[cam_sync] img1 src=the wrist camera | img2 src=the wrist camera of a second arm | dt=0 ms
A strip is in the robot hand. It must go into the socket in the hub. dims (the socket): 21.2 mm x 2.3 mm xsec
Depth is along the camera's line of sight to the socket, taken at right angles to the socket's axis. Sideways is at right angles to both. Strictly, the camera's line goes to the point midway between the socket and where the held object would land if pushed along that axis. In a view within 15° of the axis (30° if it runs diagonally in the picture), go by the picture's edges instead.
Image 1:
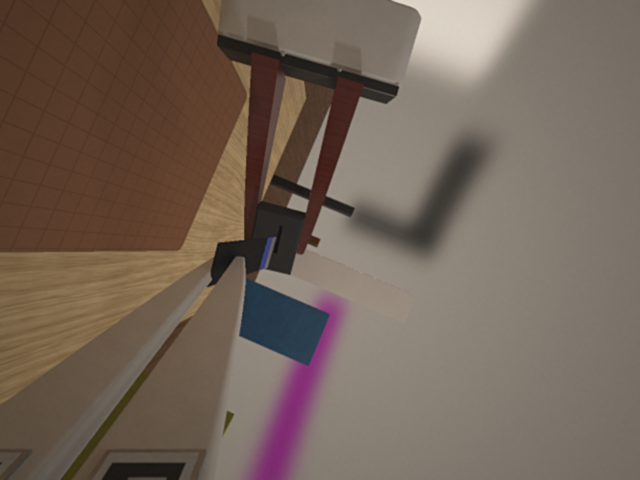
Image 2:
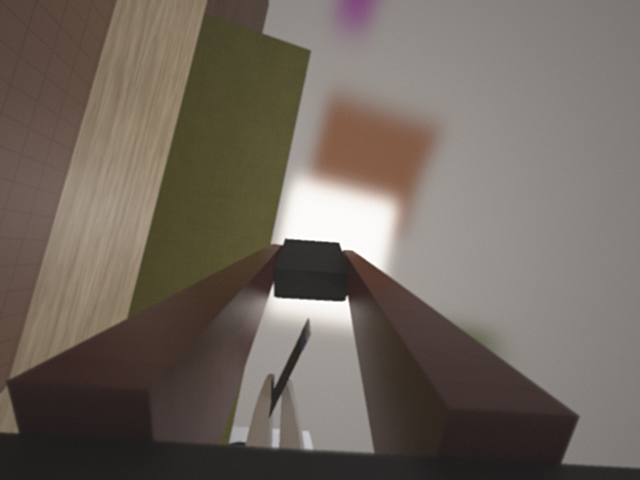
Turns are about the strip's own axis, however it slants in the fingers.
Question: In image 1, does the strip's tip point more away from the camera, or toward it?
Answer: Away

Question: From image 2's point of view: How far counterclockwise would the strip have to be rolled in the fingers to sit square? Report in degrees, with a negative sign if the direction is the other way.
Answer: -18

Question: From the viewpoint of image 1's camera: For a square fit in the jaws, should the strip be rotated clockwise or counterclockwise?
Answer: Counterclockwise

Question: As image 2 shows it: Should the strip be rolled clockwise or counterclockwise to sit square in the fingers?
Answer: Clockwise
